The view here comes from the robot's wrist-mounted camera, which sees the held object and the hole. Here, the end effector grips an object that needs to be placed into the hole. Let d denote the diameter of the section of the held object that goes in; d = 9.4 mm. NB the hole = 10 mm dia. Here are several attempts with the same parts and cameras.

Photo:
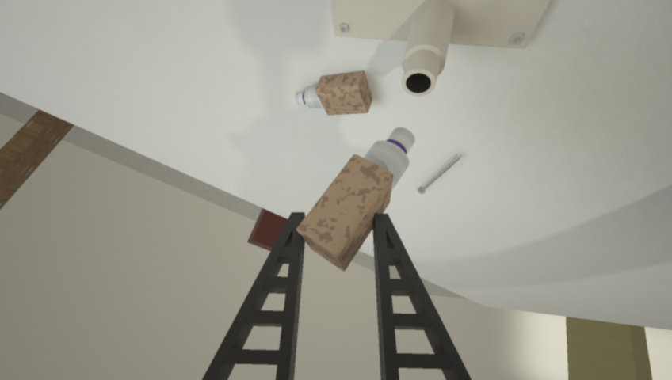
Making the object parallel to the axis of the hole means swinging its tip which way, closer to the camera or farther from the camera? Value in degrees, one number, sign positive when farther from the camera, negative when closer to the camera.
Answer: 0
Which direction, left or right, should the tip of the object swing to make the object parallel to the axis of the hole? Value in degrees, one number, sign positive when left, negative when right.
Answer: 18
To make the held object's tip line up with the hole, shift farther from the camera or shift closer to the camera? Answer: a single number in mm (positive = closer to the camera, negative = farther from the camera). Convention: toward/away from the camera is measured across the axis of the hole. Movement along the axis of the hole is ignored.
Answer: 4.1
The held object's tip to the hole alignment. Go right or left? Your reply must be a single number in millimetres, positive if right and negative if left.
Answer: 0.4
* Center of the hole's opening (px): [418, 83]
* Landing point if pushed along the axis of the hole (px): [415, 91]
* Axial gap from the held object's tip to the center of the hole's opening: 23.9 mm

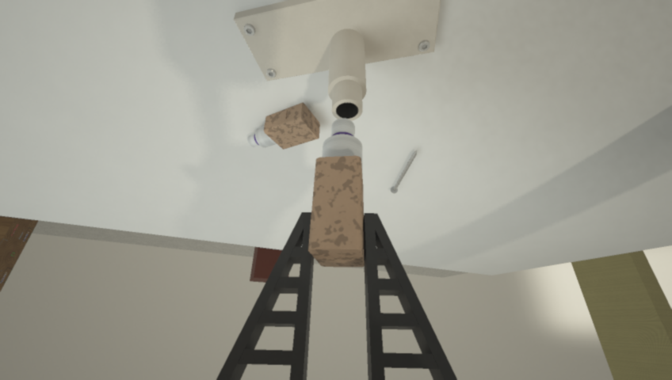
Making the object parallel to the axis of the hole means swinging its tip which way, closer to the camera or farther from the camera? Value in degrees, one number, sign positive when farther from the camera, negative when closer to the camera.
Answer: 0
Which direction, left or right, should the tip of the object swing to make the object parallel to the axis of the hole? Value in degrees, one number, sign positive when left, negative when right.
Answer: 1
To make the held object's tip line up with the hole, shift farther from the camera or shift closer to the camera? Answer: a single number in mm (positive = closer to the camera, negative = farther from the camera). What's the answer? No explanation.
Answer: -4.3
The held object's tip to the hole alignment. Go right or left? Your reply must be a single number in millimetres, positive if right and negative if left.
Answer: 1.6
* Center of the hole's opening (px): [347, 110]
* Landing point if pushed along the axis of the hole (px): [343, 103]
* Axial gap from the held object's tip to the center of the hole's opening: 12.1 mm

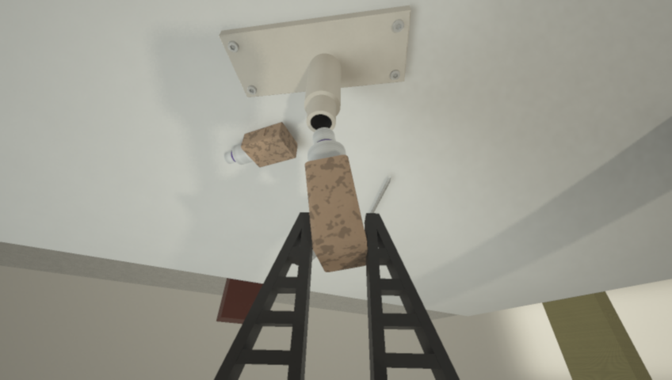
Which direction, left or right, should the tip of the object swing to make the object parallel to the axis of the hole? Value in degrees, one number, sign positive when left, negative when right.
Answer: -9
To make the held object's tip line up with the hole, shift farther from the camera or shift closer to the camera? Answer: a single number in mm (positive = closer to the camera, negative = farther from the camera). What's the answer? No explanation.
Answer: -3.8
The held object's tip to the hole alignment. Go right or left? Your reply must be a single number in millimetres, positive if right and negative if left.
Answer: -1.4
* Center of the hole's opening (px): [321, 122]
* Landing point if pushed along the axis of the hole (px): [324, 116]
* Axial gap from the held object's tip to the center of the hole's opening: 12.2 mm

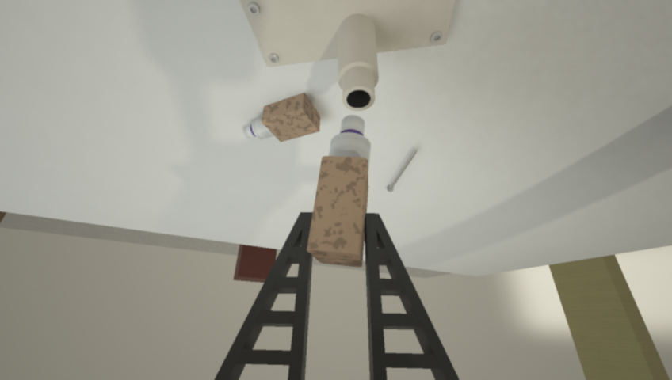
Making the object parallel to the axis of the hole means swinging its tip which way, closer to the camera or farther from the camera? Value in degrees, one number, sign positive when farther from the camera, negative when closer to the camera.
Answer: 3
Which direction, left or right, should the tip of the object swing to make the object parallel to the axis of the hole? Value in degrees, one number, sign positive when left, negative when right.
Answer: 6
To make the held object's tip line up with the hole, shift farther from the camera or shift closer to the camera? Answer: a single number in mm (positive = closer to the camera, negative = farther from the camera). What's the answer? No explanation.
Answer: 0.4
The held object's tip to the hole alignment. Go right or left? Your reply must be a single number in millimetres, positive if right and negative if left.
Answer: 2.3
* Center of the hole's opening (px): [358, 99]
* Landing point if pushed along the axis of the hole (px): [352, 100]
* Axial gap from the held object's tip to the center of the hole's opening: 11.7 mm

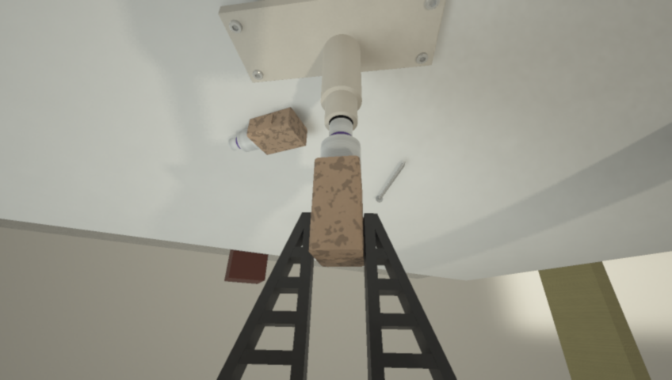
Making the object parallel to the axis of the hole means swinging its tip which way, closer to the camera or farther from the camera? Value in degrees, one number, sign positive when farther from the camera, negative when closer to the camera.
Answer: 0
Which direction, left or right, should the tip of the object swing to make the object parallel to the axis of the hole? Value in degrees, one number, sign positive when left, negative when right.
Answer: 0
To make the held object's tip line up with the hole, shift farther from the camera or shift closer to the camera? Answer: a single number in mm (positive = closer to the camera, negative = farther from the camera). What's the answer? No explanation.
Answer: 0.0
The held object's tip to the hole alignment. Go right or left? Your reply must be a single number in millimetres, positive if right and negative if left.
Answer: 0.0
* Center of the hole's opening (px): [341, 123]
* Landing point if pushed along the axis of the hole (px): [341, 123]
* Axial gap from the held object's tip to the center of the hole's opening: 1.1 mm

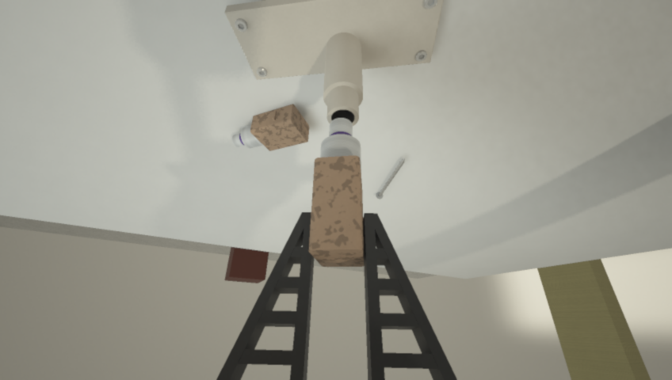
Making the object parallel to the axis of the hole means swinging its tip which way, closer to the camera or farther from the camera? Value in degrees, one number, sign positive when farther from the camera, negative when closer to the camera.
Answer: 0
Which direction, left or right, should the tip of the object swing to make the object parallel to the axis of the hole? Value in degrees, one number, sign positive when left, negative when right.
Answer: 0
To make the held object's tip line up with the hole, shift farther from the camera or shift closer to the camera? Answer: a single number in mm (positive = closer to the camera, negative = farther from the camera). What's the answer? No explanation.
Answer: -2.5
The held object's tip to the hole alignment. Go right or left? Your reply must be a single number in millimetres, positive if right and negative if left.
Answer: 0.8
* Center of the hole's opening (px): [342, 118]
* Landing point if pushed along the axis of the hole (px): [341, 113]
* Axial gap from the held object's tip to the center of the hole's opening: 6.2 mm

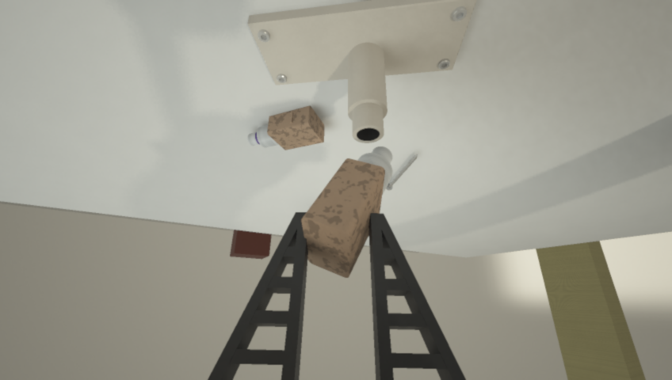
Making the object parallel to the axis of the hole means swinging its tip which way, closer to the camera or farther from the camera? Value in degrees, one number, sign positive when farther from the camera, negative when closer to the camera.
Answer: -28
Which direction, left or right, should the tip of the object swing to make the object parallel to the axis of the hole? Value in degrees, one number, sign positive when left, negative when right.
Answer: 20
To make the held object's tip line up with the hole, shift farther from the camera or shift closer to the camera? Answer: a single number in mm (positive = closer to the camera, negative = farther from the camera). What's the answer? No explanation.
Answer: 5.0
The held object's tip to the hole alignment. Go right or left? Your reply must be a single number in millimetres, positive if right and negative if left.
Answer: -5.7
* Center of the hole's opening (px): [368, 134]
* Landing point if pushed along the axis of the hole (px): [381, 140]
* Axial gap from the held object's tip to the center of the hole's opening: 7.6 mm

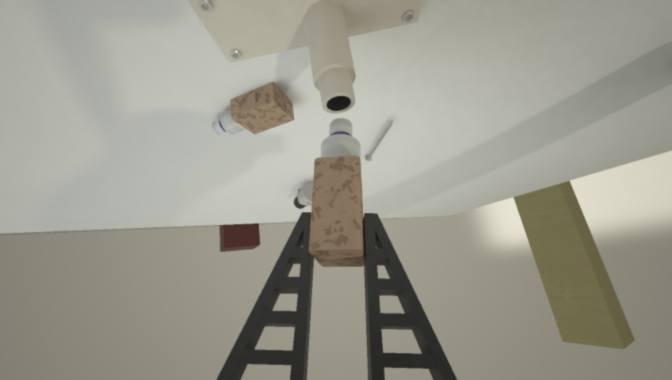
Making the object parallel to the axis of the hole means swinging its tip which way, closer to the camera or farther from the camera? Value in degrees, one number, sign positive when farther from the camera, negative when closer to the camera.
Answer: -11
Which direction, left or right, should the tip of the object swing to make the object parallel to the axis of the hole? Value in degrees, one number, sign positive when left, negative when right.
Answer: 8
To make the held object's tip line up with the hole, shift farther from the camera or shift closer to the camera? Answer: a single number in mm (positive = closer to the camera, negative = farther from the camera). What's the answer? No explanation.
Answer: 3.4
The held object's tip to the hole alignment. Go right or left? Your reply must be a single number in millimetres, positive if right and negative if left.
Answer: 0.6
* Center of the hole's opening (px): [338, 103]
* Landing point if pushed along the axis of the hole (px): [338, 108]
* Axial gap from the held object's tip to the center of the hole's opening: 7.9 mm
